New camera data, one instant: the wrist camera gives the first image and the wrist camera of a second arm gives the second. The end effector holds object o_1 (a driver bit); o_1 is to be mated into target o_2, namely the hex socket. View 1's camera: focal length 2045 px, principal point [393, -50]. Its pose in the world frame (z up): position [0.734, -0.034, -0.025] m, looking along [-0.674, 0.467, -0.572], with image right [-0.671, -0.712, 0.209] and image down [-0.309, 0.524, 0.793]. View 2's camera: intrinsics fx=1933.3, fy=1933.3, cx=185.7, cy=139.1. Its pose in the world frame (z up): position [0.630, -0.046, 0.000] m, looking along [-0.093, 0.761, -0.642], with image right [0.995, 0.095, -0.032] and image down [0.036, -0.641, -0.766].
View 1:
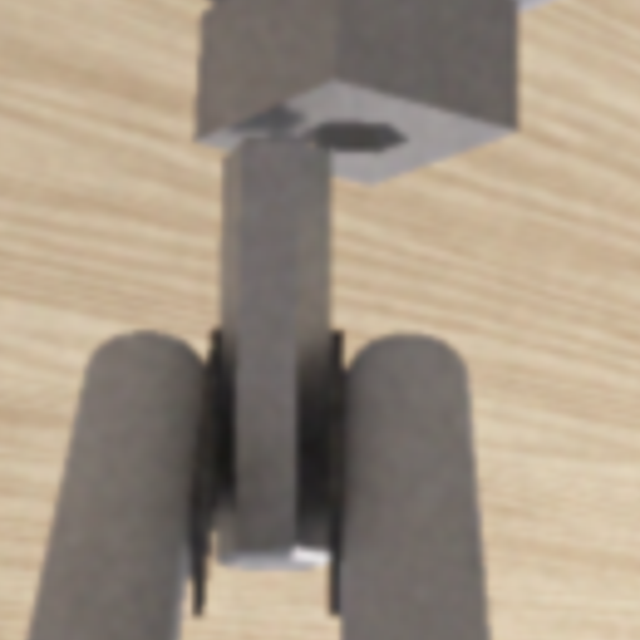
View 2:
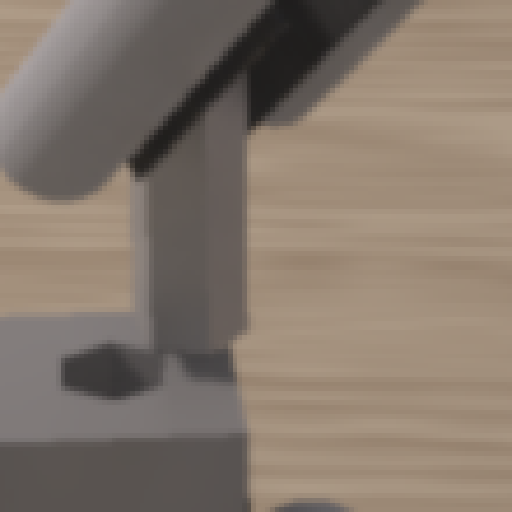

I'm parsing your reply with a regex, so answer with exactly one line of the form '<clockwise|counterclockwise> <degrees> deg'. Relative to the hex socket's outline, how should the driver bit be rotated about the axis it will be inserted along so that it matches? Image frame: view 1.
clockwise 14 deg
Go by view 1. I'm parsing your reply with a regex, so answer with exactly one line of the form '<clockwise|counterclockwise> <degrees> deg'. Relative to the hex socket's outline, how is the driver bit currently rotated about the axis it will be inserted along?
counterclockwise 14 deg
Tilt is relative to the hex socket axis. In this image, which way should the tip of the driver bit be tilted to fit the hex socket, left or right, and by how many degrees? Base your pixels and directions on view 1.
Right, 2 degrees
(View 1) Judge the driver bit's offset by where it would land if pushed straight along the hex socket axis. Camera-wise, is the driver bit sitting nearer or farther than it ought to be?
nearer
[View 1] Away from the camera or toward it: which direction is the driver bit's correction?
Away from the camera.
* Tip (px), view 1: [276, 149]
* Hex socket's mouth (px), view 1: [354, 137]
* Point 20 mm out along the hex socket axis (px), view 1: [347, 364]
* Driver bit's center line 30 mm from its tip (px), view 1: [273, 504]
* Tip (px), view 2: [190, 333]
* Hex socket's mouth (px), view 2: [113, 371]
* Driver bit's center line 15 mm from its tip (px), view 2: [187, 168]
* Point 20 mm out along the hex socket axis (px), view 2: [109, 144]
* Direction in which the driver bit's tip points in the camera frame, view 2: [0.02, 0.91, 0.41]
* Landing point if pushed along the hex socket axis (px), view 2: [190, 354]
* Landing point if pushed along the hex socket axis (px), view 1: [277, 128]
